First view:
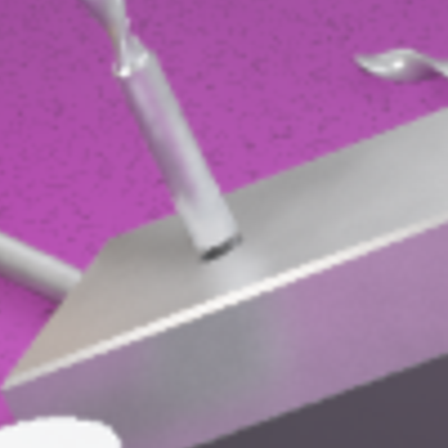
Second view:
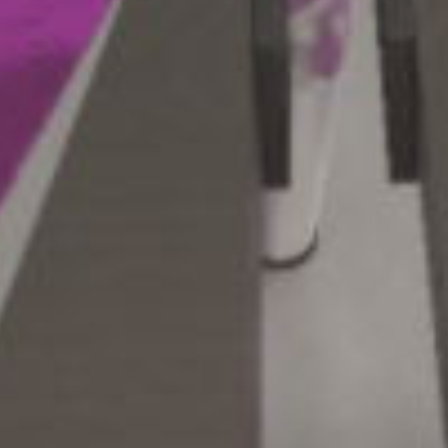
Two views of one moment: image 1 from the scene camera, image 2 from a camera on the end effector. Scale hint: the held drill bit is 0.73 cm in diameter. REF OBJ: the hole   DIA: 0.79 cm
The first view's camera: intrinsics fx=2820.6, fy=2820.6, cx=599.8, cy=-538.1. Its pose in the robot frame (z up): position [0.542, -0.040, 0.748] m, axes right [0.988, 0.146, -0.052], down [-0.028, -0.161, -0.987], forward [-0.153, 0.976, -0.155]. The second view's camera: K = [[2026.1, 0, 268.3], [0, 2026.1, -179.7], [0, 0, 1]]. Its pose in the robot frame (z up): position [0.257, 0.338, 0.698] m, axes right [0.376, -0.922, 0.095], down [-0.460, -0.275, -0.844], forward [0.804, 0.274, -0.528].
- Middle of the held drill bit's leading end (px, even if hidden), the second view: [278, 229]
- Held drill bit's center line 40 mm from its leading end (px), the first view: [117, 29]
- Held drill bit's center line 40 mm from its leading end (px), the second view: [309, 16]
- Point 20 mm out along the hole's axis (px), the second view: [271, 141]
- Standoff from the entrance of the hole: 1.6 mm
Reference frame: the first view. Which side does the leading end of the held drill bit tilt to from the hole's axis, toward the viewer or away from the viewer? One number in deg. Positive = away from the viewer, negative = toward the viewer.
6.5
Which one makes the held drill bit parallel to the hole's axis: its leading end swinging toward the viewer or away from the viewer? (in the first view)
Toward
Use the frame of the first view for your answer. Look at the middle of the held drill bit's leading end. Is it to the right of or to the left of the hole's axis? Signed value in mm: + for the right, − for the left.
0.0
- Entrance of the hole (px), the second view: [280, 236]
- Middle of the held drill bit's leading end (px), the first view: [217, 240]
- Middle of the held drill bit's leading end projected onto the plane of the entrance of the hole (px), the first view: [221, 248]
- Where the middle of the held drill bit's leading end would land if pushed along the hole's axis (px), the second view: [279, 236]
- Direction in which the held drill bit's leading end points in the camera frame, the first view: [0.38, 0.90, 0.20]
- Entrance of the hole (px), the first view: [221, 248]
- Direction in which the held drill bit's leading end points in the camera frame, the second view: [-0.06, 0.62, 0.78]
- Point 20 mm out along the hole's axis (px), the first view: [169, 141]
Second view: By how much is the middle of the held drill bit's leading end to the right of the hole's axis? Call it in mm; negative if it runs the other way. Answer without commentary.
-0.1
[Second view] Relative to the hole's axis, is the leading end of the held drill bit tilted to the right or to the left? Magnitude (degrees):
Left, 6.5°
